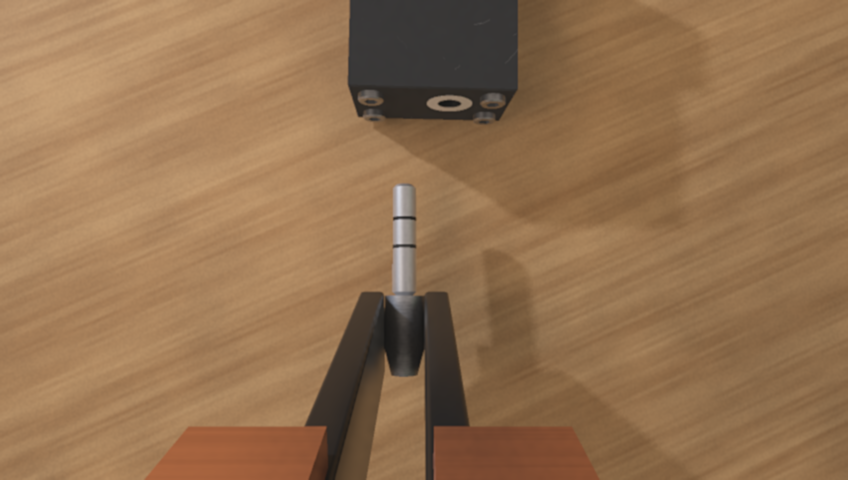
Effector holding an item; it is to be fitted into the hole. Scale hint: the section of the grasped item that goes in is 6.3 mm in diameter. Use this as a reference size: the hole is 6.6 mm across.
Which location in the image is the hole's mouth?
(449, 103)

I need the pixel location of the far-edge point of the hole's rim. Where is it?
(448, 107)

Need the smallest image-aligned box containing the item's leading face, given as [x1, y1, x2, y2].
[396, 183, 412, 186]

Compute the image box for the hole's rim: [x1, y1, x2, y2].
[437, 99, 461, 107]

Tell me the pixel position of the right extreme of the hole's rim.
(461, 103)

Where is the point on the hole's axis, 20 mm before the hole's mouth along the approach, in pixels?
(448, 175)

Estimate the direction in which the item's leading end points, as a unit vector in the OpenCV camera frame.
[0.00, -0.99, 0.12]

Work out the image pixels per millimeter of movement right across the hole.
3.6

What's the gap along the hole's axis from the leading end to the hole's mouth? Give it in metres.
0.0227 m

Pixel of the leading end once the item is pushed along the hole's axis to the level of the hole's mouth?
(406, 104)

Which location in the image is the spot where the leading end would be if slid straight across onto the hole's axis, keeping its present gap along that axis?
(448, 185)

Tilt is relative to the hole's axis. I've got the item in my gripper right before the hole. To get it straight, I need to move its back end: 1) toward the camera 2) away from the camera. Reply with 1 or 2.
2

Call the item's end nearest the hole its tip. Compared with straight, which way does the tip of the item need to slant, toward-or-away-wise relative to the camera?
Toward the camera

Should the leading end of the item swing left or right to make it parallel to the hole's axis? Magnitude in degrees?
1.1° right

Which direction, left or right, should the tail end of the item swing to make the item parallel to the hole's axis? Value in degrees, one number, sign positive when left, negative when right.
1.1
